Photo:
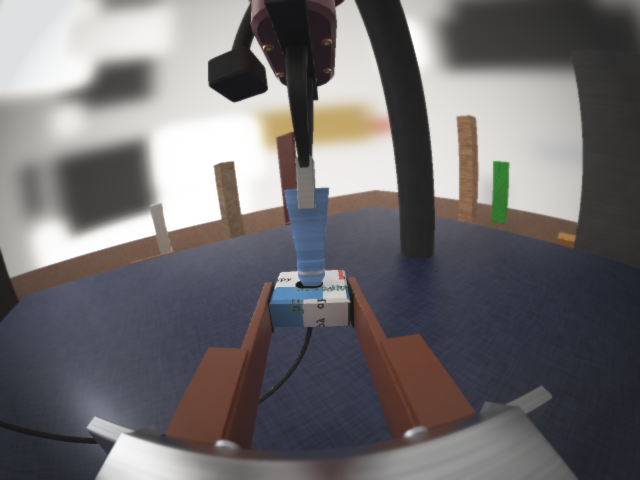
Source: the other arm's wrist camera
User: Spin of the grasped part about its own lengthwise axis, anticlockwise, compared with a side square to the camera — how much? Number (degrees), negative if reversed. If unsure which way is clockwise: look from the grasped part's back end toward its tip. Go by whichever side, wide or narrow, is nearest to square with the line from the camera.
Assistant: -5
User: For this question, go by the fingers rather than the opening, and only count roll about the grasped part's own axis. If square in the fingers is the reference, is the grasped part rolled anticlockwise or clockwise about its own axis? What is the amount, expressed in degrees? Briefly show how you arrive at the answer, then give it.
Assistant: Across its tip, its midline runs from [302, 284] to [321, 283]
Square in the fingers, that would run from [302, 284] to [321, 283]
So it's rolled about 0°
Answer: 0°
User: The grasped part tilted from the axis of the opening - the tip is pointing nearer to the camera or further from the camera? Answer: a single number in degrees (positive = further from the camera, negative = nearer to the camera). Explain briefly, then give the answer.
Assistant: Tip at [311, 283]
30 mm back along its center line: [308, 229]
If it were straight, that would be at [308, 230]
The difference has a component of 1.5 px further from the camera
At about 0.51 px/mm, that's 1.5 / 0.51 = 2.9 mm
Its back end leans asin(2.9 / 30) = 6° that way, so its tip points nearer to the camera
Answer: -6
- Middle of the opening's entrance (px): [309, 283]
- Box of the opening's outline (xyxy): [295, 279, 323, 288]
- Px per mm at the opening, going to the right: 1.8
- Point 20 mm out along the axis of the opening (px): [306, 249]
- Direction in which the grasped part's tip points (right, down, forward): [0.05, 0.98, 0.21]
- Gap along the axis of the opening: 0.5 mm
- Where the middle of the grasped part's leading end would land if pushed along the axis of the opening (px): [311, 284]
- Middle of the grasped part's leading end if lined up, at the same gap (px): [309, 283]
